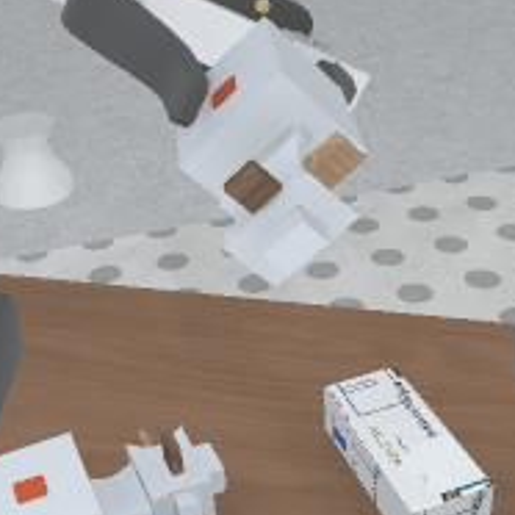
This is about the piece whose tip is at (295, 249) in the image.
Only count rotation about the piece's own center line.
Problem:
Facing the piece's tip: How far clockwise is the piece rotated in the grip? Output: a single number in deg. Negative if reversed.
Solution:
+17.8
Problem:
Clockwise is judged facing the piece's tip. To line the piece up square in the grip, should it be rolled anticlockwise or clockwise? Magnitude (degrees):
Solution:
Anticlockwise, 17.8°
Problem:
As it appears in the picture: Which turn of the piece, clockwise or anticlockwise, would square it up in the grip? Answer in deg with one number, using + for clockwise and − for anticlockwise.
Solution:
-17.8
